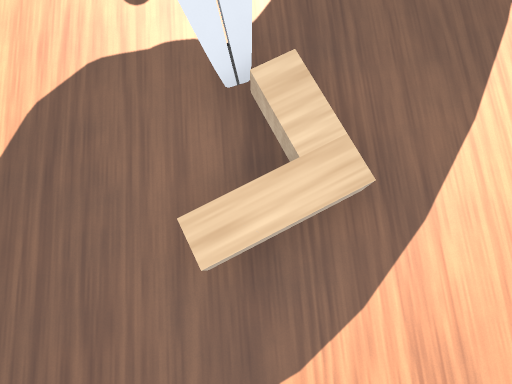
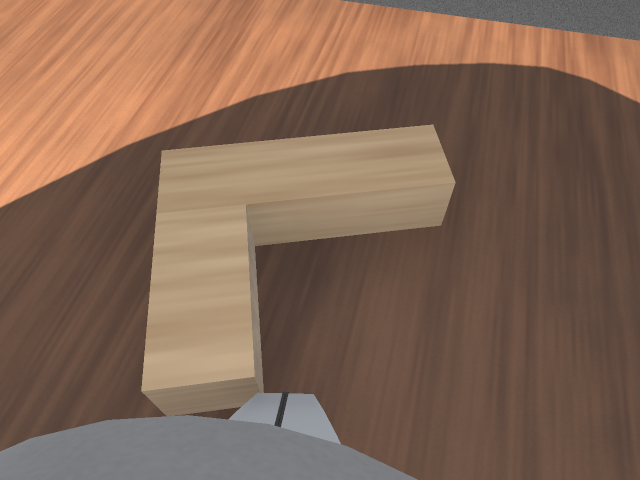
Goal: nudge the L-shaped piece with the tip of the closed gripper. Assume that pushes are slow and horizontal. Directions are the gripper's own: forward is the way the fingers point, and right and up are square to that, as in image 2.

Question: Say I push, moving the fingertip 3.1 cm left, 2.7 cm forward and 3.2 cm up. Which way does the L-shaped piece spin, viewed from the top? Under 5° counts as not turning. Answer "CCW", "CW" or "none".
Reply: CW
